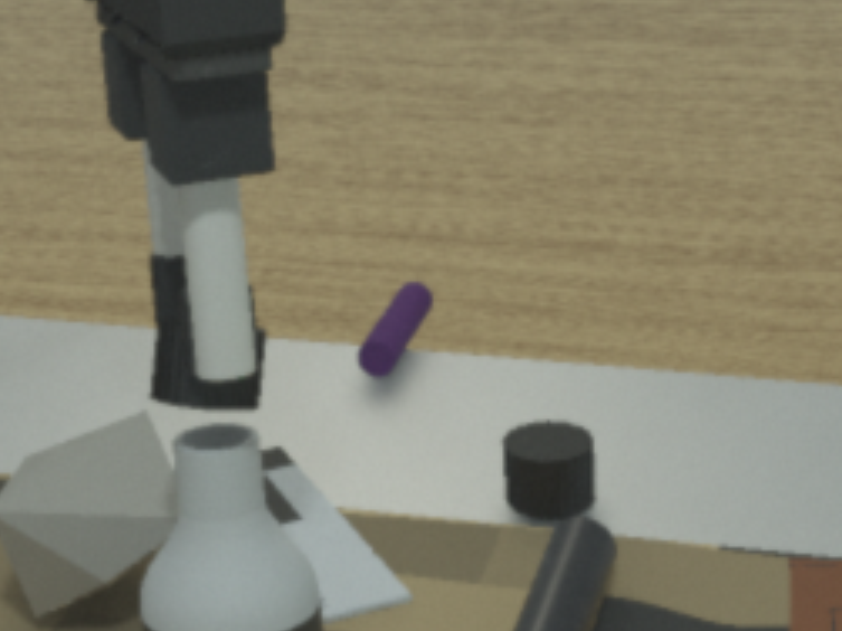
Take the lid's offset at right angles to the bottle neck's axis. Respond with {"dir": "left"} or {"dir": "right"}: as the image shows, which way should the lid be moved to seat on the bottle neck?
{"dir": "right"}
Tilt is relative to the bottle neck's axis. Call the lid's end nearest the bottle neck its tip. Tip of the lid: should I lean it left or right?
Right.
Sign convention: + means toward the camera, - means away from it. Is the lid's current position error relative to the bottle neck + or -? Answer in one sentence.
The error is +.
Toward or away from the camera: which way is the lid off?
Toward the camera
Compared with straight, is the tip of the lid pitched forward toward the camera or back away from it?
The tip is pitched forward toward the camera.
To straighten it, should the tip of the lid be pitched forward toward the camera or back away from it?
The tip should be pitched back away from the camera.
